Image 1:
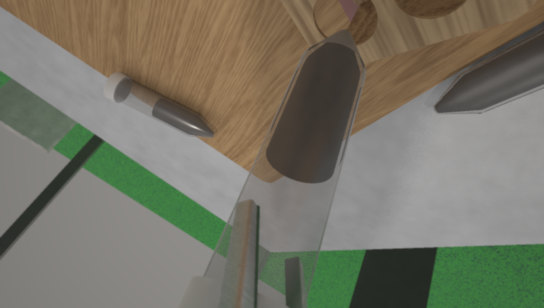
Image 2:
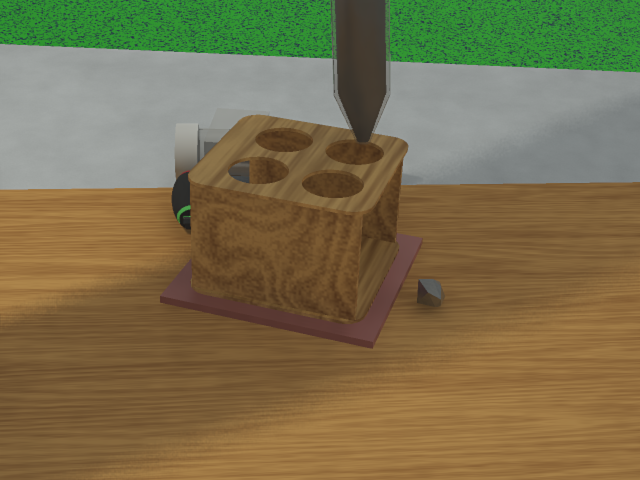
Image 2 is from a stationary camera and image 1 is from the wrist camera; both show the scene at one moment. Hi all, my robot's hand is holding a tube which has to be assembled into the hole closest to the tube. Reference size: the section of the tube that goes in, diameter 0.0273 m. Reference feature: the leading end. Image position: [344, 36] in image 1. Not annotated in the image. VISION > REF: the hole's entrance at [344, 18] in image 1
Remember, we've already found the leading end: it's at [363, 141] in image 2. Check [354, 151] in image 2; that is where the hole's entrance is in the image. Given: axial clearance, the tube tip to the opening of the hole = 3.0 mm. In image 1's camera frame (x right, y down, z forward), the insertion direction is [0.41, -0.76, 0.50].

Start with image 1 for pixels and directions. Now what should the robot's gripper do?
Swing the tube's tail end 5° left and 3° away from the camera, pivoting on its leading end. Move the tube 3.5 mm left and 5.6 mm towards the camera. Then slide it straight in.
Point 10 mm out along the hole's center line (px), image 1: [337, 32]
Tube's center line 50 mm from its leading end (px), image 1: [315, 116]
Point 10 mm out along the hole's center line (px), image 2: [355, 133]
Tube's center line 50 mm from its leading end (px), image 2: [360, 42]
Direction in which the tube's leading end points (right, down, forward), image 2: [0.04, 0.89, 0.45]
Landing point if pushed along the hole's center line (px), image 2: [362, 147]
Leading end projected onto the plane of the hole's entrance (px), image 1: [346, 32]
